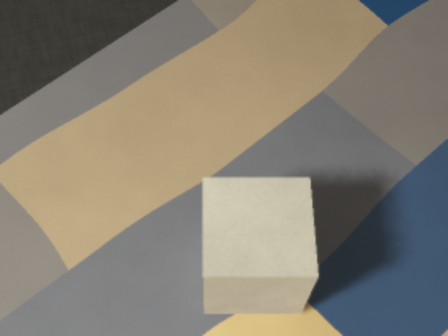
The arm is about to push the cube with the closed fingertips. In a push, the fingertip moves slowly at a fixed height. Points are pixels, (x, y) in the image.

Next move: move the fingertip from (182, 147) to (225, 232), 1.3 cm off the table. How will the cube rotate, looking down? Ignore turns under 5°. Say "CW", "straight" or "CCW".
CCW
